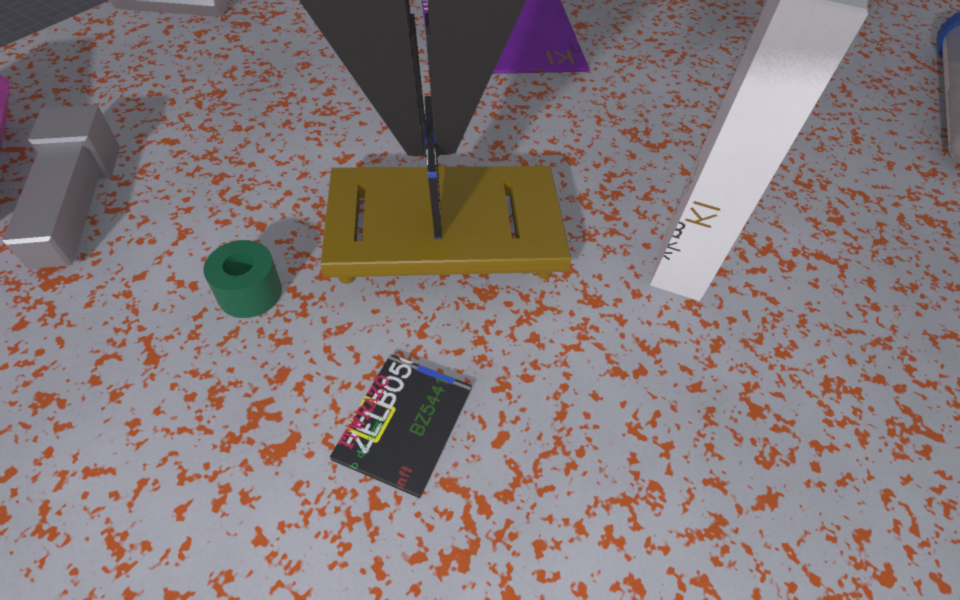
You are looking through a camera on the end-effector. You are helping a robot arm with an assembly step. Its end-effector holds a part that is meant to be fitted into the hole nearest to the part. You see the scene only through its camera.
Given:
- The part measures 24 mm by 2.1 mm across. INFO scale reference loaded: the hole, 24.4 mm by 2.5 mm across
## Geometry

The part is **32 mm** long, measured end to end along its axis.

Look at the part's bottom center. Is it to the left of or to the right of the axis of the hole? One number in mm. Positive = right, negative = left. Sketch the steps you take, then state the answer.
Bottom at [436, 202], hole at [436, 210]
Gap along the axis ≈ 3.0 mm
Pushed straight in, it lands at [436, 210]
Its miss has a component of 0.0 px left
Scale that way ≈ 3.31 px/mm
Offset = 0.0 / 3.31 = 0.0 mm
Final answer: 0.0
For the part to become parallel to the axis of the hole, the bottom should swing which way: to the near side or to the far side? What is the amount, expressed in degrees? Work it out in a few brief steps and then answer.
Bottom at [436, 202]
30 mm back along its center line: [430, 138]
If it were straight, that would be at [436, 117]
The difference has a component of 17.5 px to the near side
At about 2.44 px/mm, that's 17.5 / 2.44 = 7.2 mm
Its rear end leans asin(7.2 / 30) = 14° that way, so its bottom points to the far side
Final answer: Near side, 14°
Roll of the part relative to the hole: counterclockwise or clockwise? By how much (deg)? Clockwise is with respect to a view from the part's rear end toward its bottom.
0°
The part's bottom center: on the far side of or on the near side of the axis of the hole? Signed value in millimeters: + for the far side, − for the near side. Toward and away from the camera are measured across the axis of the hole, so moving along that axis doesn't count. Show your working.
Bottom at [436, 202], hole at [436, 210]
Gap along the axis ≈ 3.0 mm
Pushed straight in, it lands at [436, 210]
Its miss has a component of 0.0 px to the near side
Scale that way ≈ 2.33 px/mm
Offset = 0.0 / 2.33 = 0.0 mm
Final answer: 0.0
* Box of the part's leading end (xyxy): [431, 169, 441, 238]
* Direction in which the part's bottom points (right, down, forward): [-0.02, 0.39, 0.92]
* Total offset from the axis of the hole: 0.0 mm
